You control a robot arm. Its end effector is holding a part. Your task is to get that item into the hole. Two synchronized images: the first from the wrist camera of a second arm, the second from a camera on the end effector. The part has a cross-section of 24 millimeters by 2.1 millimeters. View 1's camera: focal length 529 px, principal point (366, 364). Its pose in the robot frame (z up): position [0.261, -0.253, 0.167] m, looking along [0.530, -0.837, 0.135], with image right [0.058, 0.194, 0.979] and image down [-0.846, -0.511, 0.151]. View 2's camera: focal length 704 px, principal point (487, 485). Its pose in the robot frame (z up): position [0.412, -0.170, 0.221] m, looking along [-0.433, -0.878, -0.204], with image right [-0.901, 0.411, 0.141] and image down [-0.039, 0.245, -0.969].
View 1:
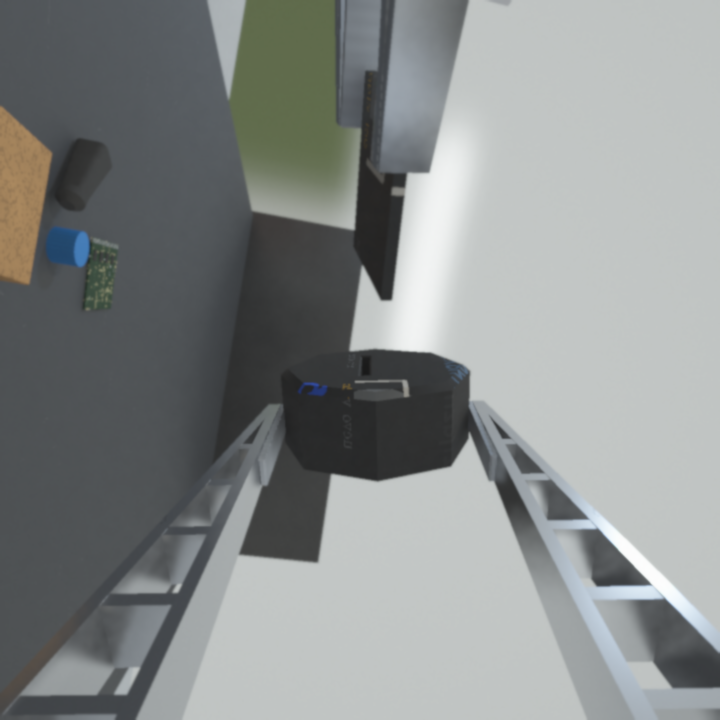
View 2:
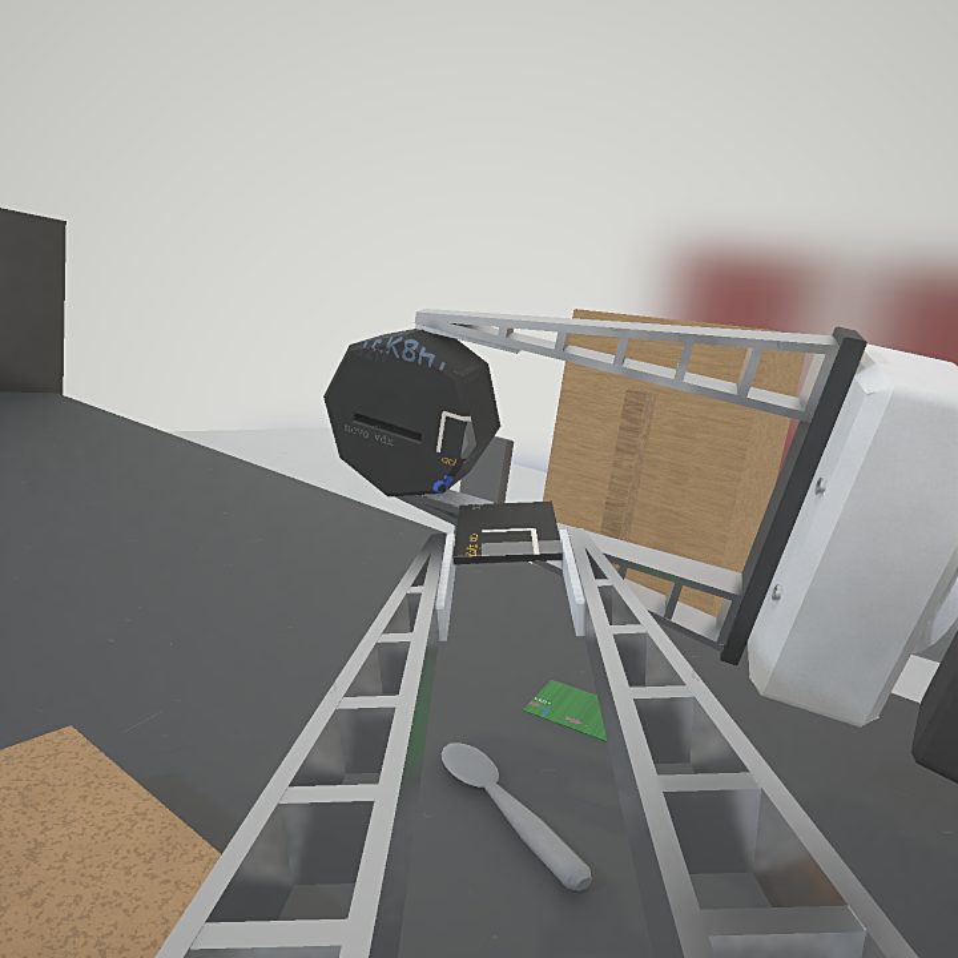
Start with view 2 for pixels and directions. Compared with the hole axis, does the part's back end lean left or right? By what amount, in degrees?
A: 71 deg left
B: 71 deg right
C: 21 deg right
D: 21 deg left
C
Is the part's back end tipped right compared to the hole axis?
yes
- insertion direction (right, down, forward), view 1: [0.02, 0.97, 0.23]
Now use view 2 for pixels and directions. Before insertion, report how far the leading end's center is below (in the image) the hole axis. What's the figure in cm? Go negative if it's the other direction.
0.7
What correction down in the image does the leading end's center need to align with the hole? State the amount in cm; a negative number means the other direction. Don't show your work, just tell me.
-0.7
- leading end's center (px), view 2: (505, 506)
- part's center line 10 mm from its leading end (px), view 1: (375, 219)
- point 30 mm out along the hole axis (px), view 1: (362, 262)
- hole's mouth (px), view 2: (386, 427)
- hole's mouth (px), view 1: (365, 364)
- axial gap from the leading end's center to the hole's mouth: 3.1 cm
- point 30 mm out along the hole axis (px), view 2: (333, 455)
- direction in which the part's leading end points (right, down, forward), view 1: [-0.08, 0.82, 0.56]
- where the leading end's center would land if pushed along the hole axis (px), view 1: (374, 425)
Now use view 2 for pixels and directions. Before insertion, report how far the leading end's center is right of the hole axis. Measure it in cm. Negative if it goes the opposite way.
5.2
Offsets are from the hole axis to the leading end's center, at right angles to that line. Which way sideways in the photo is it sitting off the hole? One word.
right
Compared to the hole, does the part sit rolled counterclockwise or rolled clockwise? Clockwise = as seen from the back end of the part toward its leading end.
counterclockwise
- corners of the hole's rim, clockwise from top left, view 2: (354, 413), (420, 434), (419, 442), (353, 420)
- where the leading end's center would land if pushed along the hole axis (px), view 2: (541, 469)
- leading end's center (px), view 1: (370, 271)
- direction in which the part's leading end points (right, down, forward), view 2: [0.01, -0.32, 0.95]
